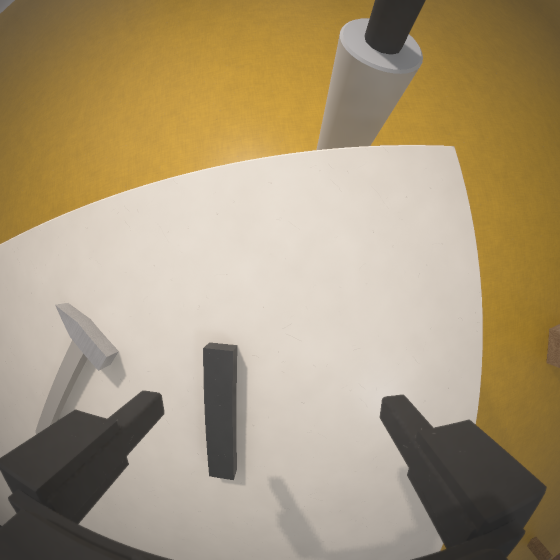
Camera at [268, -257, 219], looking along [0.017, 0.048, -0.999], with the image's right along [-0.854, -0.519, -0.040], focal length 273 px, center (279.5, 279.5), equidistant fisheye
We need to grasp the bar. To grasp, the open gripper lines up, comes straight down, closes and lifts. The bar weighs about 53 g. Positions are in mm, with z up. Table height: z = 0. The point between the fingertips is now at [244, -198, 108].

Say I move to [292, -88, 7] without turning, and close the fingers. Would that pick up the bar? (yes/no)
no

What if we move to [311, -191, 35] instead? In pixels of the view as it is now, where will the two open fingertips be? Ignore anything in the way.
[133, 316] and [262, 320]

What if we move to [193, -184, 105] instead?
[242, 468] and [428, 455]

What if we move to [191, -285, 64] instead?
[342, 299] and [482, 295]

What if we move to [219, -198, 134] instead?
[192, 462] and [438, 452]

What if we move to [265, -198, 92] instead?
[146, 368] and [338, 375]

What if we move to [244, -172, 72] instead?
[173, 407] and [335, 413]

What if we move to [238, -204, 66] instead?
[204, 371] and [372, 370]

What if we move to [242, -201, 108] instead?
[170, 402] and [385, 404]
